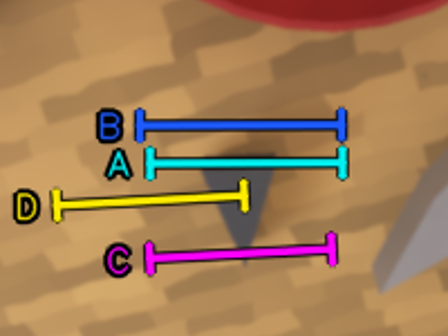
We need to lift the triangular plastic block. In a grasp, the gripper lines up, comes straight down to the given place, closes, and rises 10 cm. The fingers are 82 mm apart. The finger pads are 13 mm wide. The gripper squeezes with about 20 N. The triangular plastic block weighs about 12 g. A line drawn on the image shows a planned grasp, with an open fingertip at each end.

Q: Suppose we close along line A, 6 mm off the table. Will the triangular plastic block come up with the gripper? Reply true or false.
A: true
